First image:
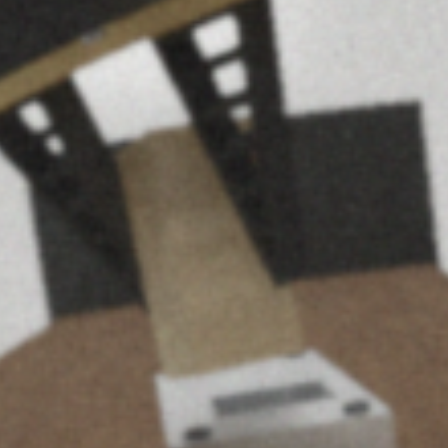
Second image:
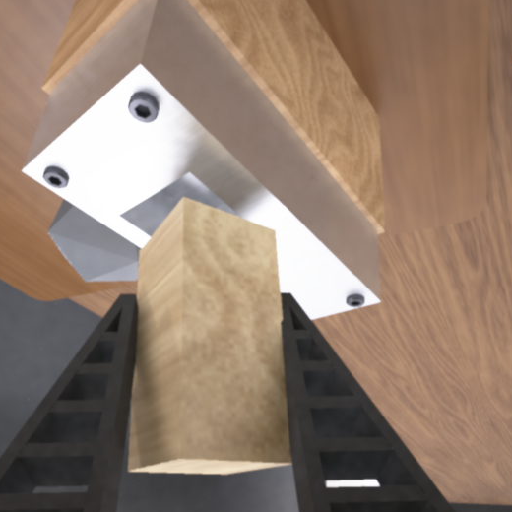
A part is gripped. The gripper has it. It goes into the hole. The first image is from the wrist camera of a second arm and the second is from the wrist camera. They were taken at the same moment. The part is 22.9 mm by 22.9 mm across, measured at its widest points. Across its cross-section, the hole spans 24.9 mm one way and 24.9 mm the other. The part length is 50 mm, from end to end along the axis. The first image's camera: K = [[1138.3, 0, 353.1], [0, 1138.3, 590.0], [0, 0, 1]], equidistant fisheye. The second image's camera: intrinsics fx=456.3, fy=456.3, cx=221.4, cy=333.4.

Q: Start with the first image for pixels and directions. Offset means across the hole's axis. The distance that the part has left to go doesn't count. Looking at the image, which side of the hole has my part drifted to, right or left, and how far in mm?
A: Left, 6.9 mm
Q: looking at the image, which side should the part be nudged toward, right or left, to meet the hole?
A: right
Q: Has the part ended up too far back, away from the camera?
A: No
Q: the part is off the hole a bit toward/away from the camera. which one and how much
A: toward, 0.8 mm
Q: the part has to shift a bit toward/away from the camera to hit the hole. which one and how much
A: away, 0.8 mm
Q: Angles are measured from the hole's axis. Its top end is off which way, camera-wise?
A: Away from the camera.
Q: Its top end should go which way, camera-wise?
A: Toward the camera.
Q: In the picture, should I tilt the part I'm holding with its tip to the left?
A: Yes
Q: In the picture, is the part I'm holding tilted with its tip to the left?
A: No
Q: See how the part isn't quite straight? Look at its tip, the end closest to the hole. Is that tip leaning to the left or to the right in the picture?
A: Right
